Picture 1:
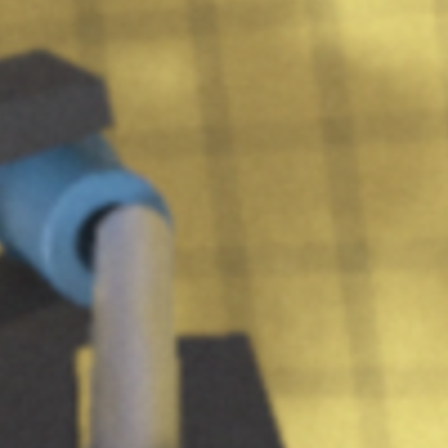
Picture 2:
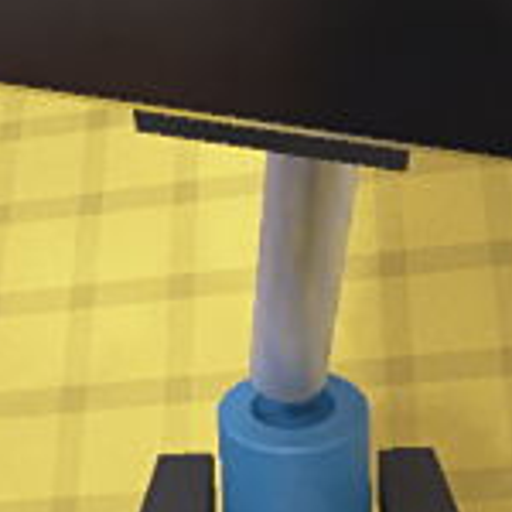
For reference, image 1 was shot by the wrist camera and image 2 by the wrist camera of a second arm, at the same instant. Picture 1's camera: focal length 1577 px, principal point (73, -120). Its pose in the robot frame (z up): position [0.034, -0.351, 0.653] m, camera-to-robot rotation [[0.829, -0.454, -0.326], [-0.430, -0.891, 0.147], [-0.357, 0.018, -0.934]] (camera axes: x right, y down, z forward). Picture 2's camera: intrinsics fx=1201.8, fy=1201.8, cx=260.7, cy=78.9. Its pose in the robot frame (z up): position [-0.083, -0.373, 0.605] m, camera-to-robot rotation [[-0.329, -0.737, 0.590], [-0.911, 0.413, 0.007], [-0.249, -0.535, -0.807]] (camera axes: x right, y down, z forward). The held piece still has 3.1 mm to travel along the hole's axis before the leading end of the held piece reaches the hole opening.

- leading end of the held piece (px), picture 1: (134, 240)
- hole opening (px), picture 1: (110, 240)
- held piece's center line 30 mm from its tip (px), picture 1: (133, 405)
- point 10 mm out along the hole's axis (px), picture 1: (145, 269)
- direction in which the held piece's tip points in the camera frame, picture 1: [0.04, -0.28, 0.96]
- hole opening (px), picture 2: (293, 405)
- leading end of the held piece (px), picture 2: (287, 369)
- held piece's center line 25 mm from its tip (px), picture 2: (308, 196)
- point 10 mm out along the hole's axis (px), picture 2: (289, 314)
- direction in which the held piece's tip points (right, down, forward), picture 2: [-0.06, 0.76, 0.65]
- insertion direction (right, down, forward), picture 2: [0.04, 0.96, 0.29]
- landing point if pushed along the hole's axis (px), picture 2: (289, 396)
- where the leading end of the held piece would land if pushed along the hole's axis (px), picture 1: (124, 231)
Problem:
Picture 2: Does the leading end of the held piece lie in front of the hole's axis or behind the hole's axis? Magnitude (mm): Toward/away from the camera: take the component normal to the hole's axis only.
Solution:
behind, 1.8 mm
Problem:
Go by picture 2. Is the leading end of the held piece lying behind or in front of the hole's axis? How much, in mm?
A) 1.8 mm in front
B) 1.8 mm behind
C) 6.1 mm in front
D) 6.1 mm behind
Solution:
B
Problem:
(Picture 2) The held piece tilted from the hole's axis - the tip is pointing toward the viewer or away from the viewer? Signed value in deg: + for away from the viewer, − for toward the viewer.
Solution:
+24
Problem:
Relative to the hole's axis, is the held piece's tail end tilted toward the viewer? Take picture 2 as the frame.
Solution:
yes
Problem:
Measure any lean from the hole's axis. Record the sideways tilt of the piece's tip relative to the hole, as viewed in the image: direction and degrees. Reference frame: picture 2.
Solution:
Left, 5°
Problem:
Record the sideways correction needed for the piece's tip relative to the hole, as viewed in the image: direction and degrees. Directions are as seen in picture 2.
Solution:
Right, 5°
